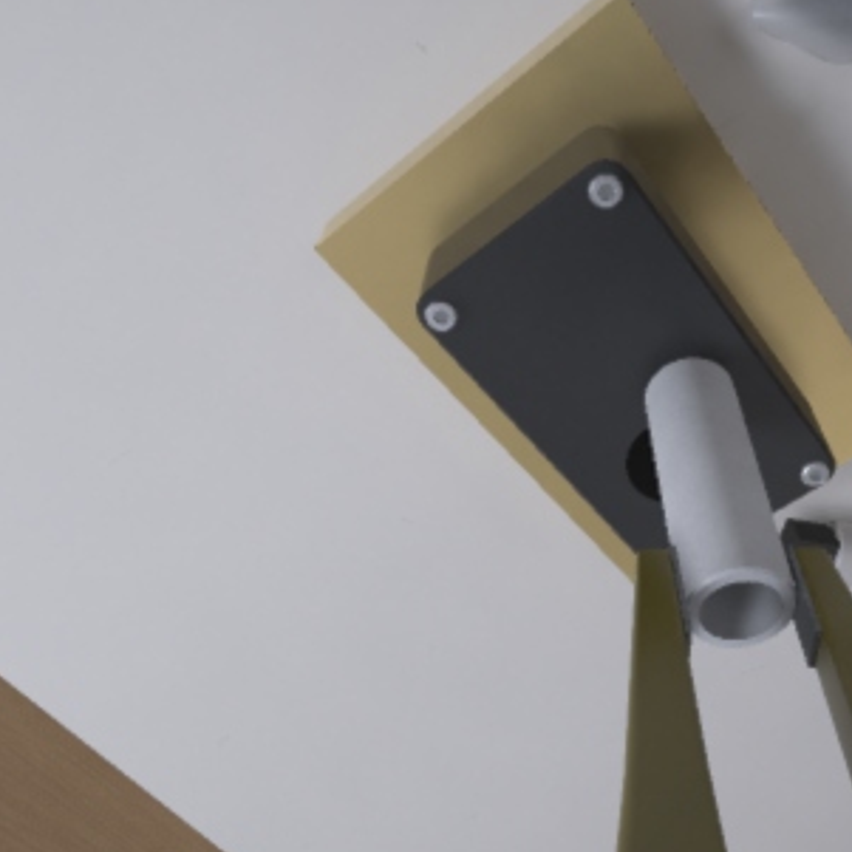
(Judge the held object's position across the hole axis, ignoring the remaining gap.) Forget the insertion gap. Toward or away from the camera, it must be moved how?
Away from the camera
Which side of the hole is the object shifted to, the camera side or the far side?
The camera side, 18.1 mm.
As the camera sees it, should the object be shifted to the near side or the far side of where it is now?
the far side
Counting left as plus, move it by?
6.2 mm
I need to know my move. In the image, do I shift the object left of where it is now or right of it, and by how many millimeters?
Left of it, 6.2 mm
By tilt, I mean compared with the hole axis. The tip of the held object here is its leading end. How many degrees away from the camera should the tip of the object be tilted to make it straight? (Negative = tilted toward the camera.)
5°
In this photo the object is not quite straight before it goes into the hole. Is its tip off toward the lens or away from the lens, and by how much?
Toward the lens, 5°
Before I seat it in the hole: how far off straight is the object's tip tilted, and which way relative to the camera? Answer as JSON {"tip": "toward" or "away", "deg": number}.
{"tip": "toward", "deg": 5}
